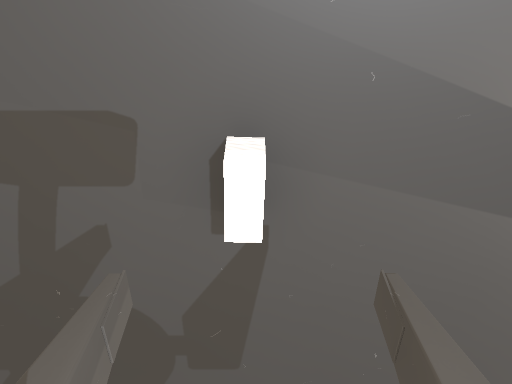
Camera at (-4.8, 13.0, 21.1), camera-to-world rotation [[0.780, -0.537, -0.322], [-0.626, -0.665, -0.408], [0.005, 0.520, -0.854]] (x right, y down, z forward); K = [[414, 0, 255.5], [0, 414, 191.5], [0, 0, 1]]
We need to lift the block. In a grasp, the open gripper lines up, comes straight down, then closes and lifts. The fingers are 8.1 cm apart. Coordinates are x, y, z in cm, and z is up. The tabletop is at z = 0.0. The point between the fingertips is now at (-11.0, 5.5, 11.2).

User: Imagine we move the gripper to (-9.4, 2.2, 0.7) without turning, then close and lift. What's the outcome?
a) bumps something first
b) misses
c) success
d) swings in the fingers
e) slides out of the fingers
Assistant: a

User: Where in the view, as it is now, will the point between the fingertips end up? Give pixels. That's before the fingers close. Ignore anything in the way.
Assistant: (310, 174)
